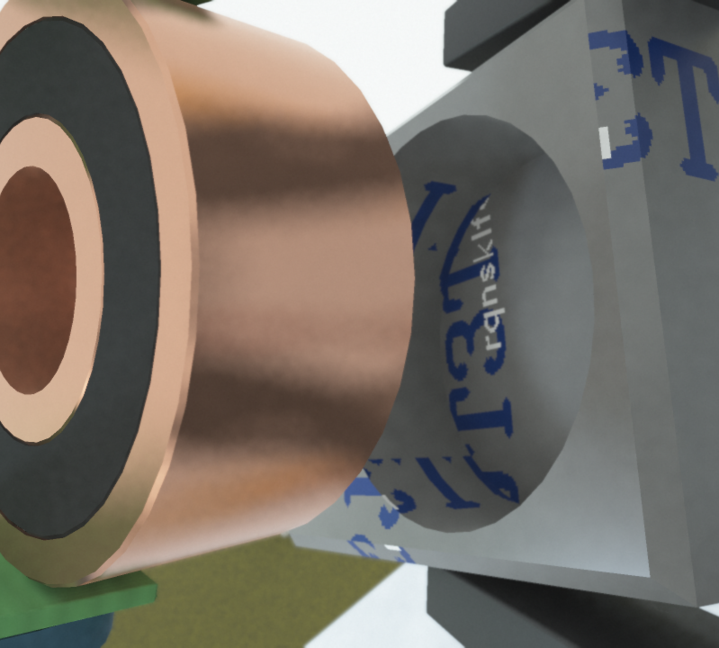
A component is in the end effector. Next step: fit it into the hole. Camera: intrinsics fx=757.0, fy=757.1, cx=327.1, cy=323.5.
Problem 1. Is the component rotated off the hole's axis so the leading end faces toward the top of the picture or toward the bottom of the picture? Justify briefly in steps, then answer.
Leading end at (224, 288)
10 mm back along its center line: (125, 284)
If it were straight, that would be at (113, 278)
The difference has a component of 5.1 px toward the bottom of the picture
At about 12.02 px/mm, that's 5.1 / 12.02 = 0.4 mm
Its back end leans asin(0.4 / 10) = 2° that way, so its leading end points toward the top of the picture
Answer: up
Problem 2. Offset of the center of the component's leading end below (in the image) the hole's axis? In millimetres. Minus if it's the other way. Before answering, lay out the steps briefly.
Leading end at (224, 288), hole at (432, 322)
Gap along the axis ≈ 25.8 mm
Pushed straight in, it lands at (450, 306)
Its miss has a component of 16.7 px toward the top of the picture
Scale that way ≈ 9.17 px/mm
Offset = 16.7 / 9.17 = 1.8 mm
Answer: -1.8
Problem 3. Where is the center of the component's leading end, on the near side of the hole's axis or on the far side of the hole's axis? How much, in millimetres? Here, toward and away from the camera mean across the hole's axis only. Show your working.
Leading end at (224, 288), hole at (432, 322)
Gap along the axis ≈ 25.8 mm
Pushed straight in, it lands at (450, 306)
Its miss has a component of 15.8 px to the near side
Scale that way ≈ 5.62 px/mm
Offset = 15.8 / 5.62 = 2.8 mm
Answer: 2.8 mm to the near side
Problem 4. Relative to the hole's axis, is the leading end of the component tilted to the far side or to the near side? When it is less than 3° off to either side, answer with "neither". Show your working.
If it were straight, the component would be seen about 69° from end-on
It's seen about 54° from end-on
Its back end leans 69 - 54 = 15° to the near side, so its leading end points to the far side
Answer: far side
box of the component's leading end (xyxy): [106, 35, 413, 535]
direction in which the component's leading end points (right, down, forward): [0.72, 0.00, 0.69]
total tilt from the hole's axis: 15°
